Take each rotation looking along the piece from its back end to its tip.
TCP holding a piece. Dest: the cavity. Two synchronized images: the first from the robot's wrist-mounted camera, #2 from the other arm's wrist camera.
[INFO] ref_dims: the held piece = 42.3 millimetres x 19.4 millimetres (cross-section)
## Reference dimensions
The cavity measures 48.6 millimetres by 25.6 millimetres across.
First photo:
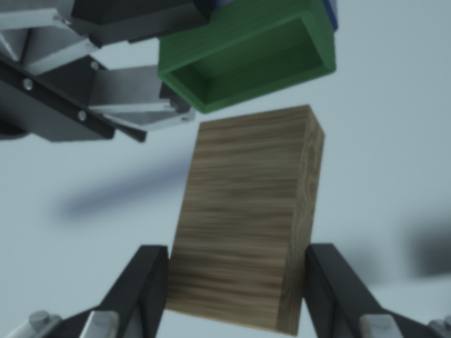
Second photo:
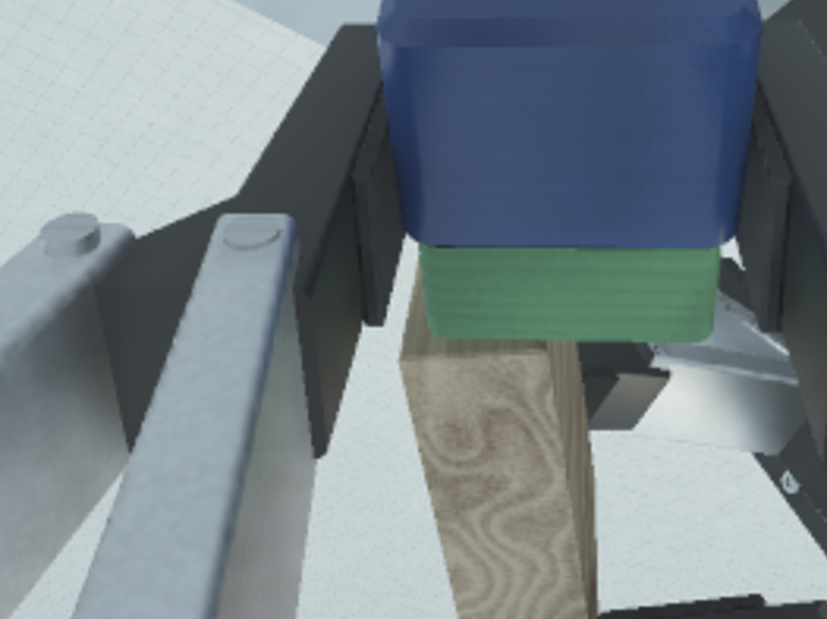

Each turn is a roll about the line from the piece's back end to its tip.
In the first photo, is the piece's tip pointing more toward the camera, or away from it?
Away

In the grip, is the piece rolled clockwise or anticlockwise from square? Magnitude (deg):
Anticlockwise, 27°
